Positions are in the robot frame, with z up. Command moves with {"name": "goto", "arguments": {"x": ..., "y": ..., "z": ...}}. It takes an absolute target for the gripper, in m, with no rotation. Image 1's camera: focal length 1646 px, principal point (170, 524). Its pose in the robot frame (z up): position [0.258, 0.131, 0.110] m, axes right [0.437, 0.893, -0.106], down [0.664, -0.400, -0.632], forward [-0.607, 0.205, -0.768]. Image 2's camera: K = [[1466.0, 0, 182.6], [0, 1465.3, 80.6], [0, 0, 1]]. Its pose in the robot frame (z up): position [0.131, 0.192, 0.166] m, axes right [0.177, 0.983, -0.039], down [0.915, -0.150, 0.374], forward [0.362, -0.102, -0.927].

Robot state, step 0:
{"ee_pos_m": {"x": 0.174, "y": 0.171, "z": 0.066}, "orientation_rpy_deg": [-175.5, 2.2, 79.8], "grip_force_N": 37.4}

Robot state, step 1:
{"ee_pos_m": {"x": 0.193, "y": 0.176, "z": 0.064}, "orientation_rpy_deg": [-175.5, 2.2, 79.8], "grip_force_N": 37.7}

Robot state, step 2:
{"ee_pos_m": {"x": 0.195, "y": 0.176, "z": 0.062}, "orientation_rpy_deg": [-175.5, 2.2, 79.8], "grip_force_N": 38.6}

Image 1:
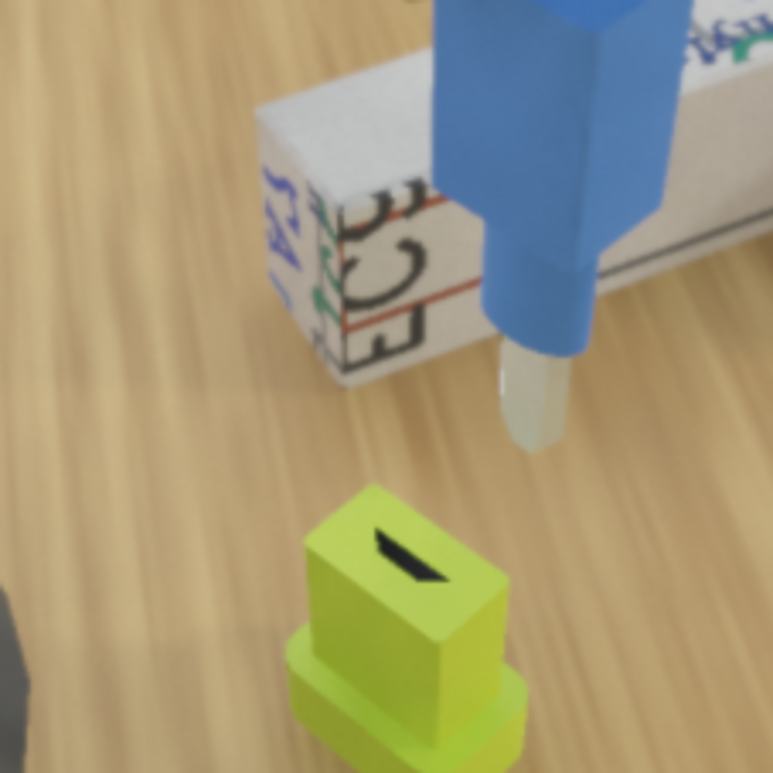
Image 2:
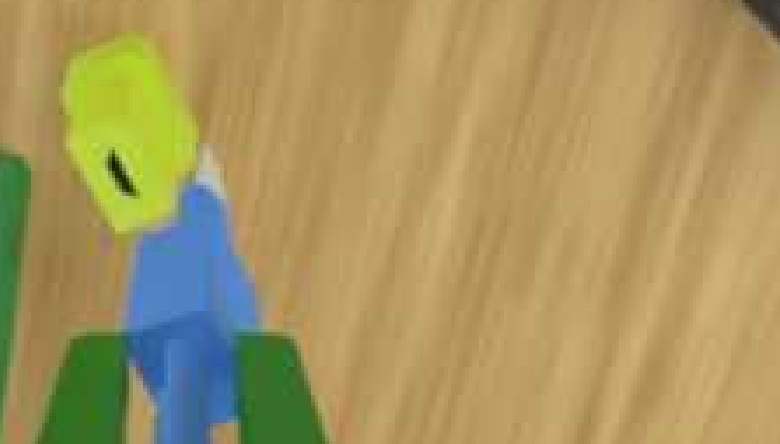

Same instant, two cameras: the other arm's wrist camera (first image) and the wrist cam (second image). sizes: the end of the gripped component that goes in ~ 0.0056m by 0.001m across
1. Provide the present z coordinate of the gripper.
0.062 m
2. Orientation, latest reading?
[-175.5, 2.2, 79.8]
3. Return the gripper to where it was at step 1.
{"name": "goto", "arguments": {"x": 0.193, "y": 0.176, "z": 0.064}}
